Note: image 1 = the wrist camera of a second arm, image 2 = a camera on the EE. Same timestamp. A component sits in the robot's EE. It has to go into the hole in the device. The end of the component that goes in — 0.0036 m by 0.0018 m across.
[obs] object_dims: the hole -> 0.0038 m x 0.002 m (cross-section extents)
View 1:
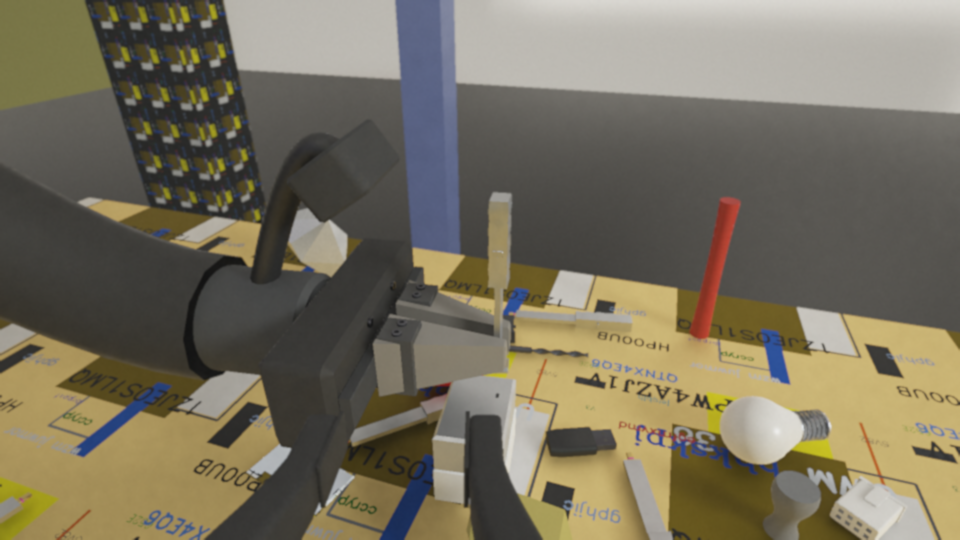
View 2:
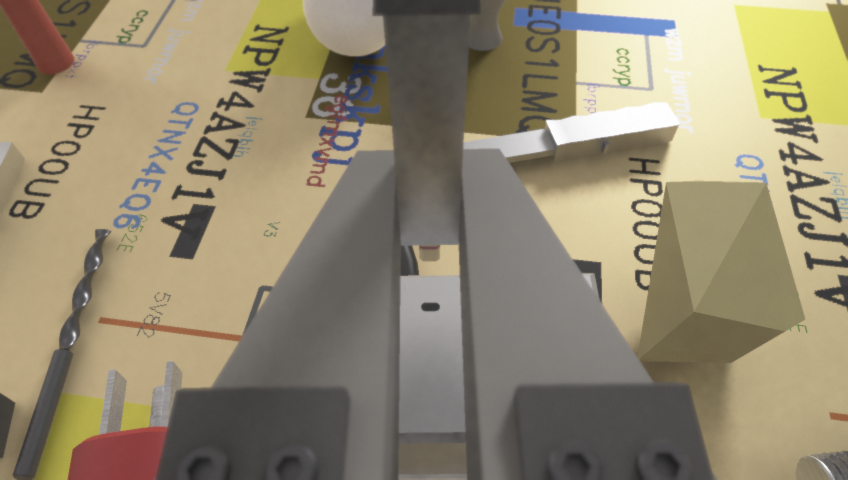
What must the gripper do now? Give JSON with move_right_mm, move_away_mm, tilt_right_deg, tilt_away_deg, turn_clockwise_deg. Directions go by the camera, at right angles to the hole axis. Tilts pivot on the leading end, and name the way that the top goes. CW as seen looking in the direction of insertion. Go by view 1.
{"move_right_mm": 0.0, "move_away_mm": 0.0, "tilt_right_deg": 0, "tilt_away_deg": 0, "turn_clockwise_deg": 0}
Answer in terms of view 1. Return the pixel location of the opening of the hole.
(497, 395)
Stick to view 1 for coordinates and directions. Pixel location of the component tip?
(497, 369)
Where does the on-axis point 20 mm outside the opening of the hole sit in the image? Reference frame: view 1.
(497, 365)
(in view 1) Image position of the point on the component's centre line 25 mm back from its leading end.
(498, 328)
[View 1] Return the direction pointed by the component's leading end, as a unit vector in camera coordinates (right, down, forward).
[0.00, 0.87, 0.49]
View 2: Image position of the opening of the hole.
(430, 306)
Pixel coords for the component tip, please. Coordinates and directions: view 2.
(429, 257)
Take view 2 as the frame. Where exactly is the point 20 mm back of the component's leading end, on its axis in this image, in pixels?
(428, 182)
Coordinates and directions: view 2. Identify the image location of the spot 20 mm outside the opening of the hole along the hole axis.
(429, 249)
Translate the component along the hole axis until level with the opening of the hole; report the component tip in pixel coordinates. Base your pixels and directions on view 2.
(430, 306)
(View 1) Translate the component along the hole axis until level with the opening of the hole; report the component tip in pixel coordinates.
(497, 395)
